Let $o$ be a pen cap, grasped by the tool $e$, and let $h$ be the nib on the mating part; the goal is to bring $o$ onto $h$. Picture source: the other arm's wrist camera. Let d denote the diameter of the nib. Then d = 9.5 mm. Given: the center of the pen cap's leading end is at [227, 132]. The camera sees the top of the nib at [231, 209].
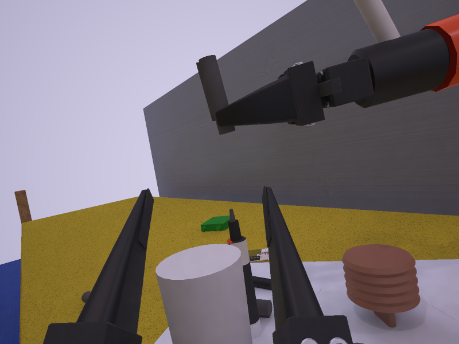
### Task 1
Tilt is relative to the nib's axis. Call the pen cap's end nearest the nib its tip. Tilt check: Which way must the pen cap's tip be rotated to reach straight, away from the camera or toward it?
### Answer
The tip must be rotated 7° toward the camera.

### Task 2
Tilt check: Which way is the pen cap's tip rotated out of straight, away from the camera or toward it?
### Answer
The tip is rotated 7° away from the camera.

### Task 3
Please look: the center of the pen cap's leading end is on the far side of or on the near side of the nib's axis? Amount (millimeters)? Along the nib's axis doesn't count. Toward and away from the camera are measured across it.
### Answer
Can't tell exactly from this view: somewhere between 23.0 mm to the near side and 5.0 mm to the near side. A closer look or another angle would help.

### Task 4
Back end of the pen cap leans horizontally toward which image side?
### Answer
Left

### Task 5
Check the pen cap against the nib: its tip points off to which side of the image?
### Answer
Right
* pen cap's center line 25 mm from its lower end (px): [218, 100]
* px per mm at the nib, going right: 1.2
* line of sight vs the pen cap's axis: 87°
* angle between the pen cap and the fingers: 90°
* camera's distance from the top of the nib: 23.3 cm
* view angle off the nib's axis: 79°
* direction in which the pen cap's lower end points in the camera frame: [0.26, 0.95, 0.18]
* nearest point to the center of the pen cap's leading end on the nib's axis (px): [218, 135]
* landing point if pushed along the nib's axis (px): [240, 210]
